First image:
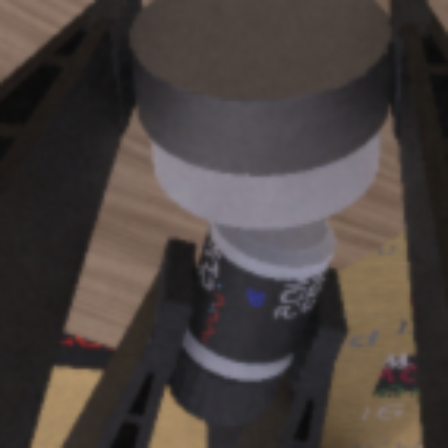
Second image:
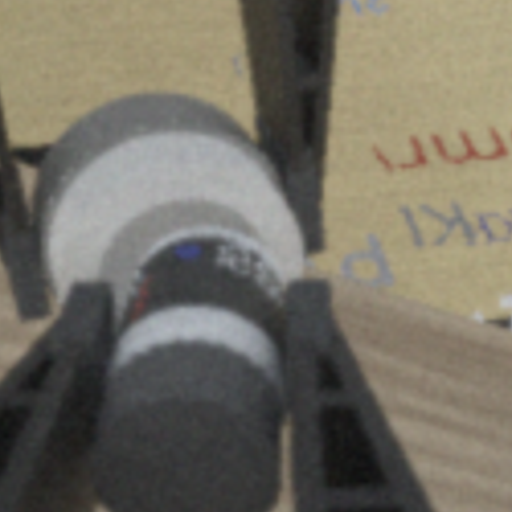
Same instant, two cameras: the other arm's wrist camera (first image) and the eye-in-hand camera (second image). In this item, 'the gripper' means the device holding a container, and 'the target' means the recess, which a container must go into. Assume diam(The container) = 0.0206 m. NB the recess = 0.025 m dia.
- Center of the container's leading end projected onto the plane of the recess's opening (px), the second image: [192, 253]
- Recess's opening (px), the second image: [183, 277]
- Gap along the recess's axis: 11 mm
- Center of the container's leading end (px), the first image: [278, 218]
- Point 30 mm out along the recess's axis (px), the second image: [239, 398]
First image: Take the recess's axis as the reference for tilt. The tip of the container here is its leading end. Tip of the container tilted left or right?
Right
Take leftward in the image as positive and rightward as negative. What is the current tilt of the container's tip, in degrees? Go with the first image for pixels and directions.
-17.1°
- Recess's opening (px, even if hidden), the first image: [266, 155]
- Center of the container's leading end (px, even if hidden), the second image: [210, 291]
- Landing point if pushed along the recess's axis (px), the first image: [275, 168]
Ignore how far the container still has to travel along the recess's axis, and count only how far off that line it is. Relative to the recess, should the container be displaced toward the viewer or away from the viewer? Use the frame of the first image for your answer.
Away from the viewer
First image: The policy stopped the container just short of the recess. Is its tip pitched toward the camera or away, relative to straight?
Its tip is pitched away from the camera.
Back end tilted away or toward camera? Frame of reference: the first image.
toward
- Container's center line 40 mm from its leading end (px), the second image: [187, 460]
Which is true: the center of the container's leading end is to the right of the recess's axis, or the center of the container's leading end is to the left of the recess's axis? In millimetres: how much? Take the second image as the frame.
Right, 2 mm
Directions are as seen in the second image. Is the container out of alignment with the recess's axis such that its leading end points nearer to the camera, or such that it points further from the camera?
Further
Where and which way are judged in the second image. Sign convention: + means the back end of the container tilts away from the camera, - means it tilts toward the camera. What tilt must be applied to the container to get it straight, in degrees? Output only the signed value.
+11.0
